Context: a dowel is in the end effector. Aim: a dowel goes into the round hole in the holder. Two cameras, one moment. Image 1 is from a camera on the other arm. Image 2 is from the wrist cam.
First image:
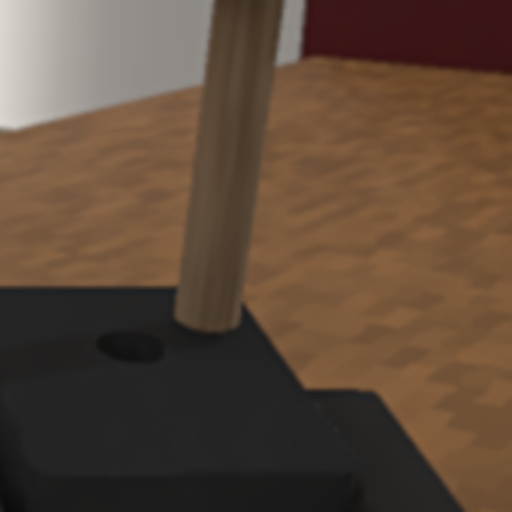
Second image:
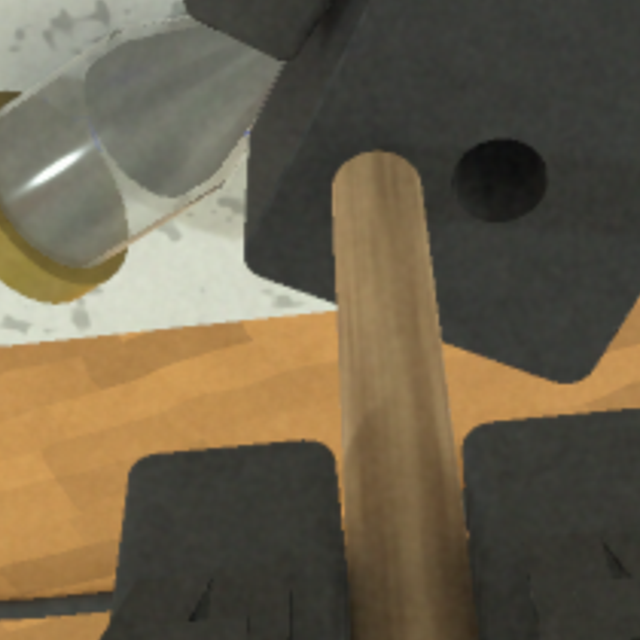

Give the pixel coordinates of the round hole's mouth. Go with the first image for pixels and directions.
[132, 346]
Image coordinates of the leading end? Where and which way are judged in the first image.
[206, 321]
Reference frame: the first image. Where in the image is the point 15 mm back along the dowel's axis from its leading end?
[226, 170]
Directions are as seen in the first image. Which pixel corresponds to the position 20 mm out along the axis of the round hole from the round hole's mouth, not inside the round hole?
[155, 139]
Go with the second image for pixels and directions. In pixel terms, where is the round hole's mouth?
[500, 181]
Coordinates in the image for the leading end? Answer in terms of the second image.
[376, 186]
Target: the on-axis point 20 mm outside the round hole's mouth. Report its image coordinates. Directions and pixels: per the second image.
[538, 363]
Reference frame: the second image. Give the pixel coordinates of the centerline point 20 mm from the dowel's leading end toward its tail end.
[392, 372]
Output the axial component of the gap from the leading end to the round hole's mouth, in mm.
0.9
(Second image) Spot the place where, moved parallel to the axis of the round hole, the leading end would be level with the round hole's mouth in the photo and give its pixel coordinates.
[375, 179]
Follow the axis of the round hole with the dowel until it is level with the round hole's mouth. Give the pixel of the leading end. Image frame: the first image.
[204, 330]
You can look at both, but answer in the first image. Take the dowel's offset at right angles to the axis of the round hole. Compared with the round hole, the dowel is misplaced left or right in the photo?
Right
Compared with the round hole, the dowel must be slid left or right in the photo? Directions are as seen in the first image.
Left
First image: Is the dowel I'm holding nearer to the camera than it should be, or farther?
It's farther than it should be.
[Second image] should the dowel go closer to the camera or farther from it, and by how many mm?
farther from the camera, 1.5 mm
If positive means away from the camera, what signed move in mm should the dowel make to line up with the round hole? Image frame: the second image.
+1.5 mm
